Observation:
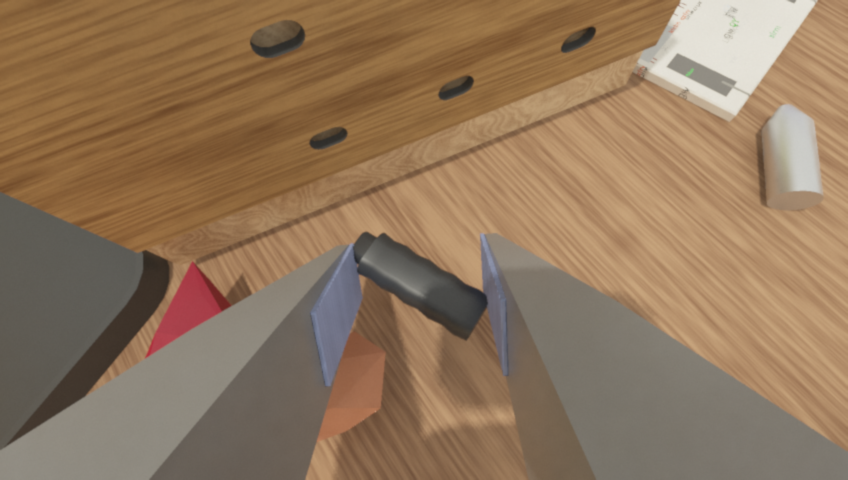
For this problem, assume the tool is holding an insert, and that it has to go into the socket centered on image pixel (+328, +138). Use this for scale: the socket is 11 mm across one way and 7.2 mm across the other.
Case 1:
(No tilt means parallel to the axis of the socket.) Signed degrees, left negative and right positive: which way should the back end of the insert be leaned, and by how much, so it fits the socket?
-34°
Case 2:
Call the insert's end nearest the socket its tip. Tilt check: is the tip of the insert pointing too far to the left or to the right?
left
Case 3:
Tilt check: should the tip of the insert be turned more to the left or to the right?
right
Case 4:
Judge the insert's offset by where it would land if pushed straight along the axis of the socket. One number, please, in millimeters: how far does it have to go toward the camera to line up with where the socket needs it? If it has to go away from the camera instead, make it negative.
+18.0 mm
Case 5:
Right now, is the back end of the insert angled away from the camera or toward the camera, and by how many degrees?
Toward the camera, 2 degrees
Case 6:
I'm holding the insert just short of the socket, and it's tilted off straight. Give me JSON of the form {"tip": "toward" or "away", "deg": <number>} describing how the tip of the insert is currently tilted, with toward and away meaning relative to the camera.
{"tip": "away", "deg": 2}
